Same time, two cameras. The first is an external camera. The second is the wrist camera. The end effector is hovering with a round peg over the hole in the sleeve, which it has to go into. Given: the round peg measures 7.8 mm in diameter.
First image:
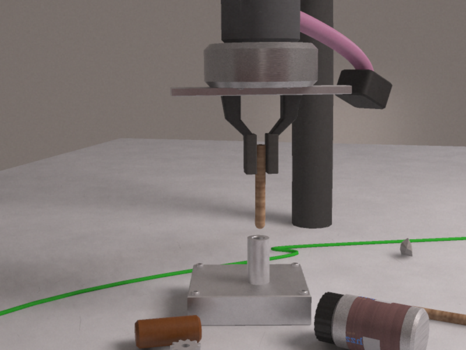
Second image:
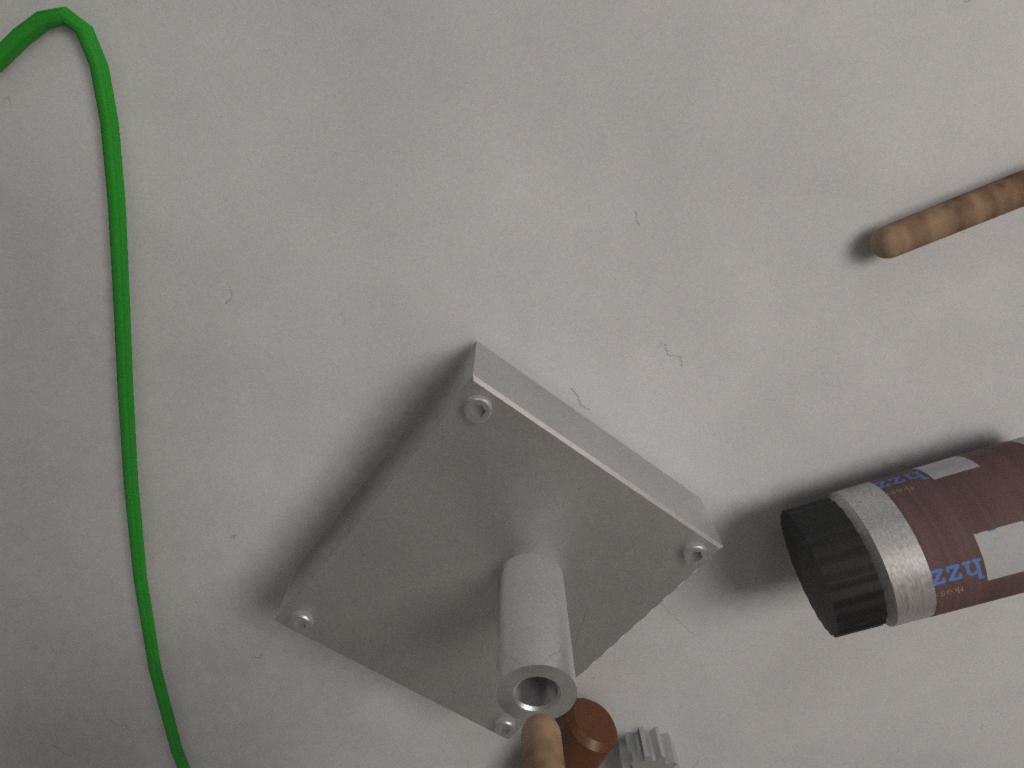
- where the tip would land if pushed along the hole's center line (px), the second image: (537, 688)
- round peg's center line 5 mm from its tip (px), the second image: (541, 741)

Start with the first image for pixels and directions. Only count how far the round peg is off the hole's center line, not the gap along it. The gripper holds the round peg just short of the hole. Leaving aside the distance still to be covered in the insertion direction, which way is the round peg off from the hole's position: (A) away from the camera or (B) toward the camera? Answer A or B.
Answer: A
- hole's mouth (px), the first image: (258, 237)
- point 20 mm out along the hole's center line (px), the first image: (258, 212)
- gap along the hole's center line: 0.0069 m
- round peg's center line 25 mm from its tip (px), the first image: (260, 196)
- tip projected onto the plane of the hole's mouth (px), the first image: (260, 237)
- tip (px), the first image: (260, 228)
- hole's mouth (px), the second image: (536, 694)
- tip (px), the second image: (539, 718)

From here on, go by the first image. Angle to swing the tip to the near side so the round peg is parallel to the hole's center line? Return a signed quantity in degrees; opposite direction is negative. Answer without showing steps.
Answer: 2

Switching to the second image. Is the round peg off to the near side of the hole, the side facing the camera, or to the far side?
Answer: near

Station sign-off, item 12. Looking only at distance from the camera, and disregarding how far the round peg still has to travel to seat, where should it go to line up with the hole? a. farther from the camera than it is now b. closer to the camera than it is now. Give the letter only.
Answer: a
